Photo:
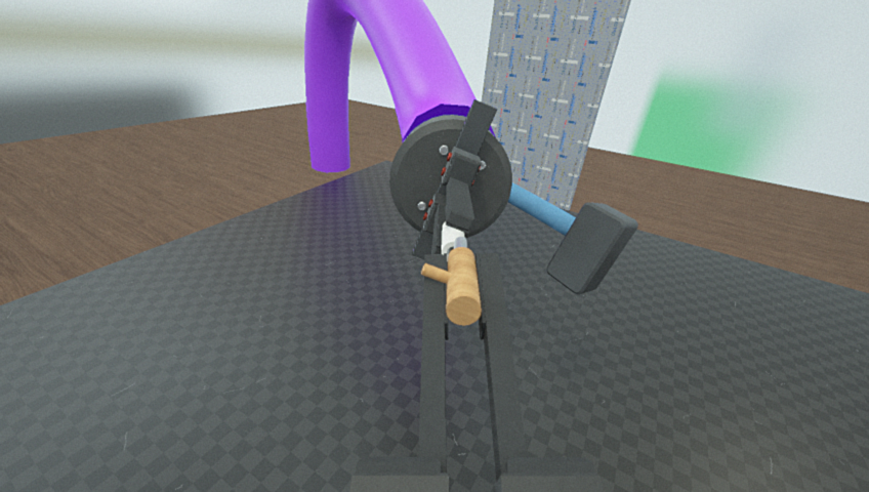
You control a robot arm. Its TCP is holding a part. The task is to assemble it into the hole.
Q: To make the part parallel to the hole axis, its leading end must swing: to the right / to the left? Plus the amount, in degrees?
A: Left, 1 degree

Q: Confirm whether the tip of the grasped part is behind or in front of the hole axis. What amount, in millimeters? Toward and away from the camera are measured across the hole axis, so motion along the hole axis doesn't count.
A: In front, 4 mm

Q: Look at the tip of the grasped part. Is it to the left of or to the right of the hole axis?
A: Right

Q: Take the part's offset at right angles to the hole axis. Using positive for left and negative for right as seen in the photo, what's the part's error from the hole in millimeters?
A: -2 mm
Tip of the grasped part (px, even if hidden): (460, 241)
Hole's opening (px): (453, 252)
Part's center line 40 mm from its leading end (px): (463, 308)
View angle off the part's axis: 23 degrees
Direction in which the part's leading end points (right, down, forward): [0.05, -0.40, 0.92]
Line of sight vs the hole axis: 26 degrees

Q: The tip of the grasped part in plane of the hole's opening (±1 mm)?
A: Yes
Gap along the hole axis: 0 mm
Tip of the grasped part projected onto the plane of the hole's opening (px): (460, 241)
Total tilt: 1 degree
